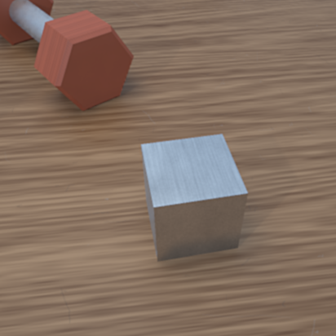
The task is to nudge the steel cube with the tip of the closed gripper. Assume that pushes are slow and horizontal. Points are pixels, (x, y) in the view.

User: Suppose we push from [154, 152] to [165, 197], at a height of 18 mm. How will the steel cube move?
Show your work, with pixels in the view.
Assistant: In the view, it goes mostly down.
The center of mass is at [190, 197]. Projected to the push's height, it's at [190, 203].
The push's line passes left of the center of mass.
Pushing down, left of the center of mass, turns it counterclockwise.
Answer: It slides, and turns counterclockwise by about 40° (seen from above).
